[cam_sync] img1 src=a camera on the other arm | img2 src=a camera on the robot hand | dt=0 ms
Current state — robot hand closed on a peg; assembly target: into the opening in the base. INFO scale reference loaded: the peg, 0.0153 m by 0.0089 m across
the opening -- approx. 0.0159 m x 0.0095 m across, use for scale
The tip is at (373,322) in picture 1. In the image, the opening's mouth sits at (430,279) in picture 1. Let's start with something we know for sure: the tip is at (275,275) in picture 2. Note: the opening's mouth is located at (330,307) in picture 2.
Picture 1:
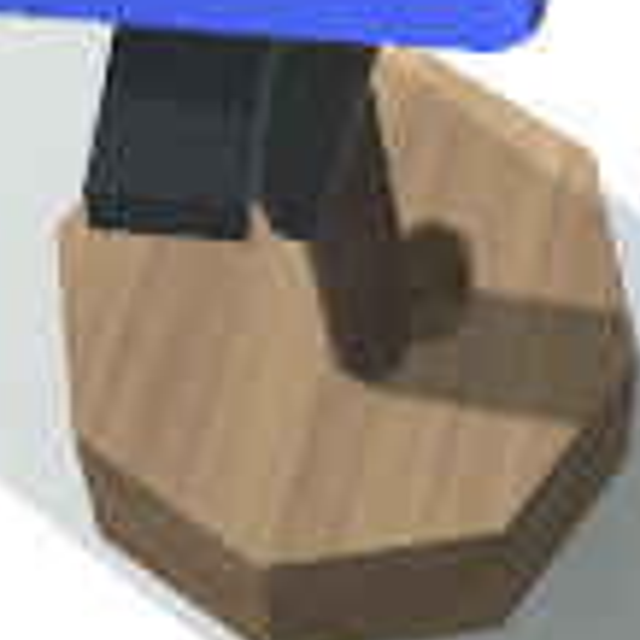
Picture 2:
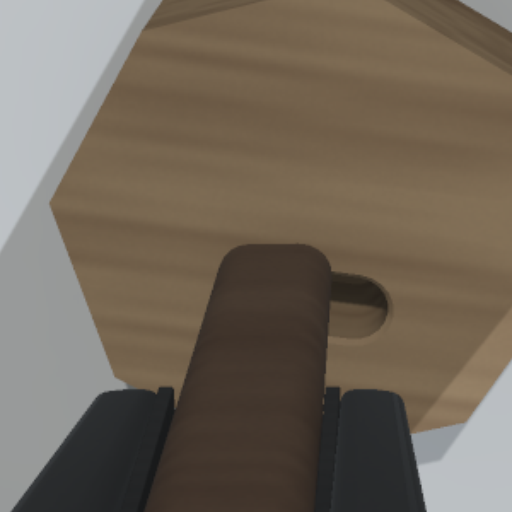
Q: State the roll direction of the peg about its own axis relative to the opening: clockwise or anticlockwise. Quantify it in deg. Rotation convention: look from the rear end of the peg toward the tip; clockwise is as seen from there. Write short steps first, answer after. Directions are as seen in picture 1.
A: Across its tip, its midline runs from (335,320) to (411,323)
Matched to the opening, that would run from (336,315) to (410,328)
So it's rolled about 9° anticlockwise
So: anticlockwise, 9°

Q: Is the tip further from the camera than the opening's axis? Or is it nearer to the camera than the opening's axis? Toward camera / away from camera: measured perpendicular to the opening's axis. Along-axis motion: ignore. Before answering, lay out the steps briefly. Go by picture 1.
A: Picture 1: tip at (373,322), opening at (430,279)
Picture 2: tip at (275,275), opening at (330,307)
Let g be the gap along the axis, d the offset away from picture 1's camera, and s the offset to the right in picture 1
s ≈ -6.9 mm
In picture 1 it looks -4.7 mm out along the axis: 0.48 g + 0.87 d + 0.02 s = -4.7
In picture 2 it looks -3.8 mm out along the axis: 0.44 g - 0.21 d + 0.87 s = -3.8
Solving: g = 2.0 mm, d = -6.3 mm
So: nearer

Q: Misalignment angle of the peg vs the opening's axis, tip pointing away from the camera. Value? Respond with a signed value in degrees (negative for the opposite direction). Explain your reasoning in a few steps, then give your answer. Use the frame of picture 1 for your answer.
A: If it were straight, the peg would be seen about 28° from end-on
It's seen about 30° from end-on
Its rear end leans 30 - 28 = 2° further from the camera, so its tip points nearer to the camera
So: -2

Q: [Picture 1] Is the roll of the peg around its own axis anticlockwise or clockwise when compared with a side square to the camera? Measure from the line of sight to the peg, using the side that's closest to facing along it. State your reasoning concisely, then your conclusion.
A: Across its tip, its midline runs from (335,320) to (411,323)
Square to the camera, that would run from (335,331) to (410,313)
So it's rolled about 17° clockwise
So: clockwise

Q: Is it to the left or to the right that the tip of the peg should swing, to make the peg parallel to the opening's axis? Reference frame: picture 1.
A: left
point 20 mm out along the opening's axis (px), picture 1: (427,192)
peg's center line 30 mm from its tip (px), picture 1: (342,183)
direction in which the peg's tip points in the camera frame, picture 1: [0.10, 0.63, 0.77]
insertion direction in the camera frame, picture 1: [0.02, 0.61, 0.79]
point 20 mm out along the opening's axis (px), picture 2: (324,379)
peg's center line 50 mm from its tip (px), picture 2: (243,449)
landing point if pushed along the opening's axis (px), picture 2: (276,268)
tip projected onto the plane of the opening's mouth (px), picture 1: (373,330)

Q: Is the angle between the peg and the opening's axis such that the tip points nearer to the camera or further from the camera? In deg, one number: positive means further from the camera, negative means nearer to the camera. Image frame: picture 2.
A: 5

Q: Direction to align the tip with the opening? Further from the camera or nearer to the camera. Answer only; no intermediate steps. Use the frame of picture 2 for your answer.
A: further

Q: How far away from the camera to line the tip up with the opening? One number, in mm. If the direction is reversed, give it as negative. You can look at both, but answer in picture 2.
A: 4.8
